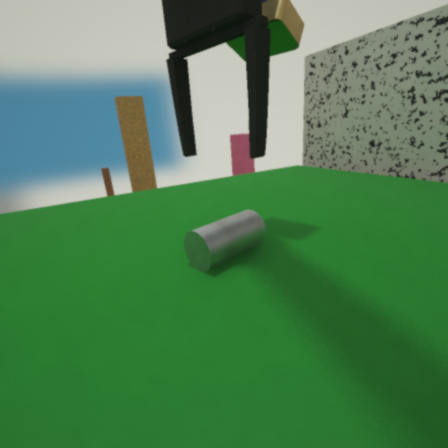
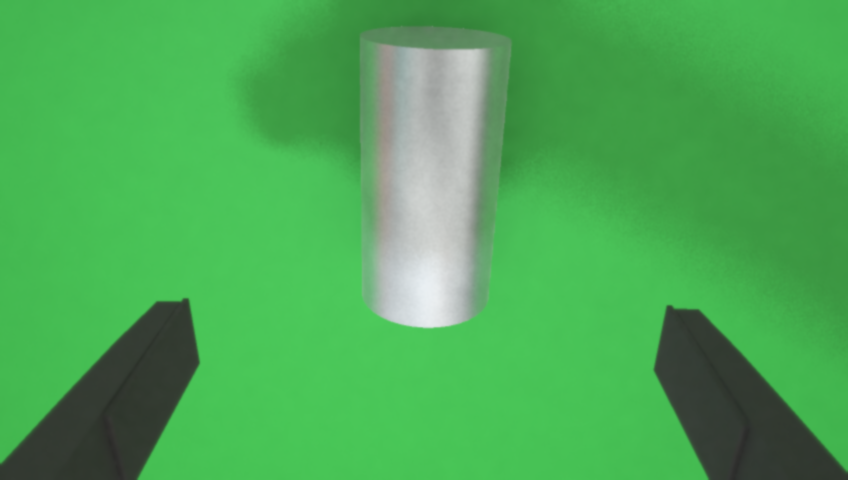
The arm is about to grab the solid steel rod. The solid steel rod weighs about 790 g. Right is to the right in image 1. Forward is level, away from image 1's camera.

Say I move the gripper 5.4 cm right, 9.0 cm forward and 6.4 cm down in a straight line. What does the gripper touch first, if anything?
Nothing
